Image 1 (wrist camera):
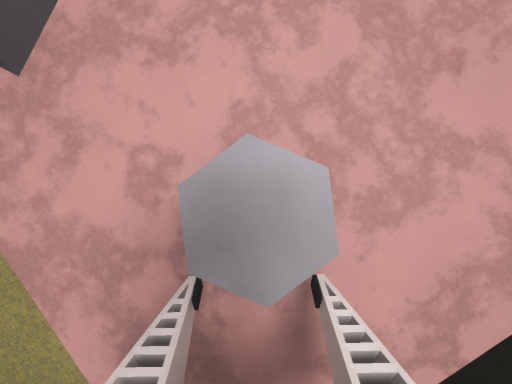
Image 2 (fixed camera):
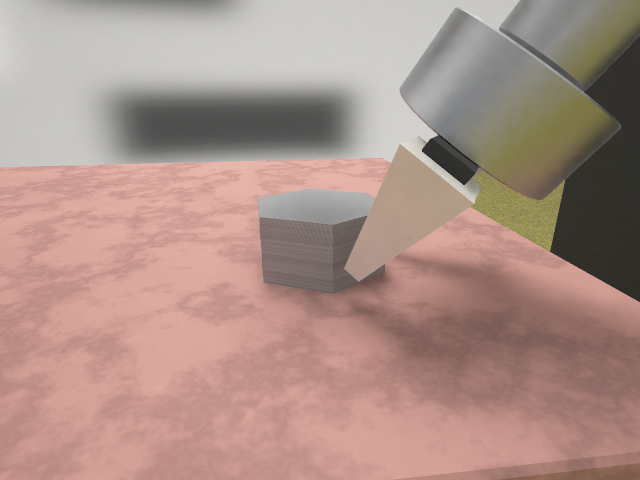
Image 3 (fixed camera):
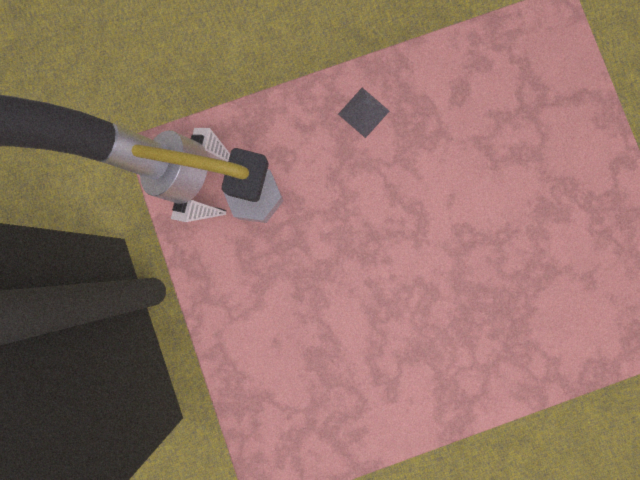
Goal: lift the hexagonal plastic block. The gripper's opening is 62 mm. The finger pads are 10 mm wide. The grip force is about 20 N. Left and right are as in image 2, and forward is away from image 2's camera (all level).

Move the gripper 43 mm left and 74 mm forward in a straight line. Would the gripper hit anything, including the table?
Yes
